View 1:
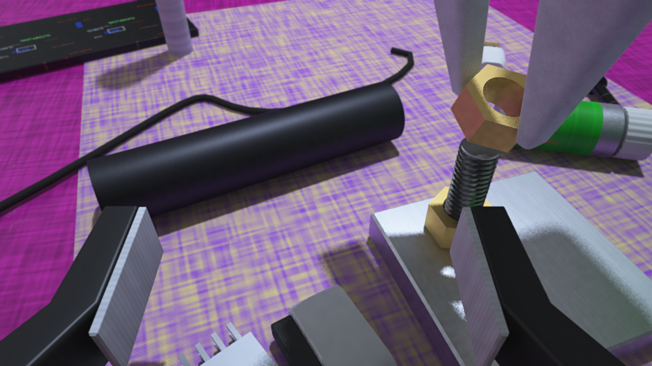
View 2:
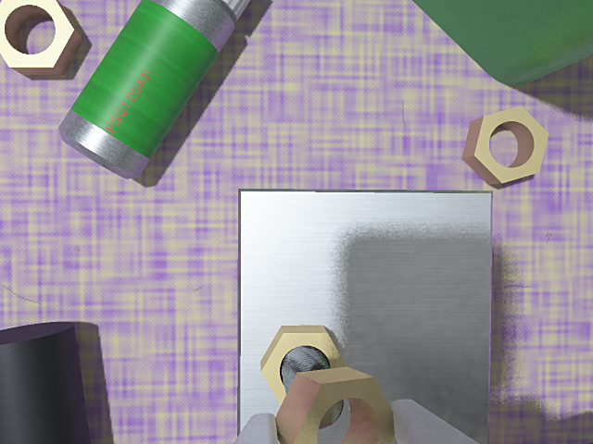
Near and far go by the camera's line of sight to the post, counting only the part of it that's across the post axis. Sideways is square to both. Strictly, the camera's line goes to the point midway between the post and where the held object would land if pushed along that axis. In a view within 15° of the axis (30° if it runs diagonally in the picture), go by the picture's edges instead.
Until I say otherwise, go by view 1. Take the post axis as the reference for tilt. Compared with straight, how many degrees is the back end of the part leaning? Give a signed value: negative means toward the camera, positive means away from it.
-14°

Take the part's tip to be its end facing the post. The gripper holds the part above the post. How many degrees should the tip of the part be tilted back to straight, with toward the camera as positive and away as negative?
+14°

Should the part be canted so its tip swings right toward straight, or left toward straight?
Right

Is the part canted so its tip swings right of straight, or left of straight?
Left
